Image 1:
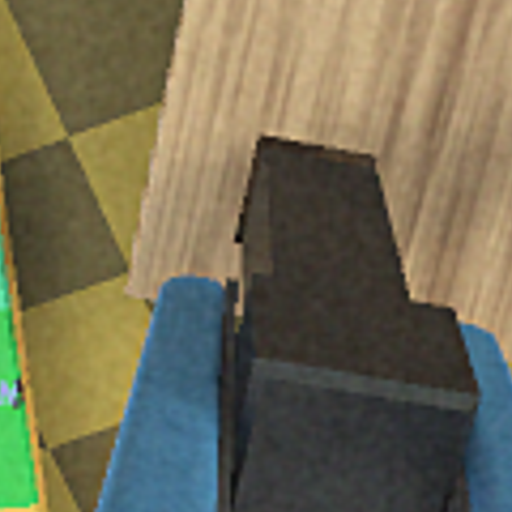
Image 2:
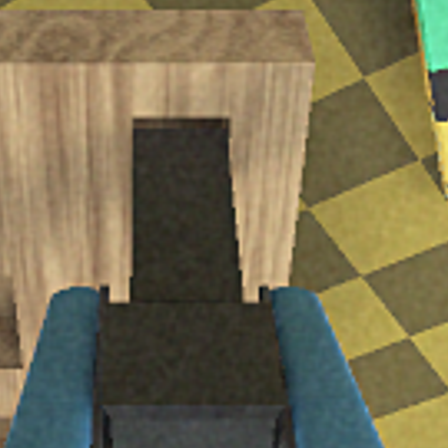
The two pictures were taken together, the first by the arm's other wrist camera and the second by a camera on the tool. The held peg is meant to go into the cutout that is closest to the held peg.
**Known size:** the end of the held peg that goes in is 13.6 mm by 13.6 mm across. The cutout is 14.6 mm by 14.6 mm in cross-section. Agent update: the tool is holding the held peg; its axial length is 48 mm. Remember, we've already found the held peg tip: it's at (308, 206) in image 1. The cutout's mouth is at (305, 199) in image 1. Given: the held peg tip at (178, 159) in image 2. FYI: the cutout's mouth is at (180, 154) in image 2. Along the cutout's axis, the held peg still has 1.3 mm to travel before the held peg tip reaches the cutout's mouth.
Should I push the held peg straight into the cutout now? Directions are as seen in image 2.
Yes. It's lined up and straight, so push it straight in.
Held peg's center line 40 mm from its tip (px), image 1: (336, 420)
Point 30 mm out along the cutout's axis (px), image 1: (323, 346)
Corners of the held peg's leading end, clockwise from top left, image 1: (268, 151), (369, 170), (346, 260), (247, 243)
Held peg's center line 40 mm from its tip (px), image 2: (188, 398)
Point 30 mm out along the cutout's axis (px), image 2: (187, 318)
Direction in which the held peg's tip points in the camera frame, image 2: [0.00, -0.56, 0.83]
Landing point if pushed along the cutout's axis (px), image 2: (178, 153)
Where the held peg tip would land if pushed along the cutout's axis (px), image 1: (307, 201)
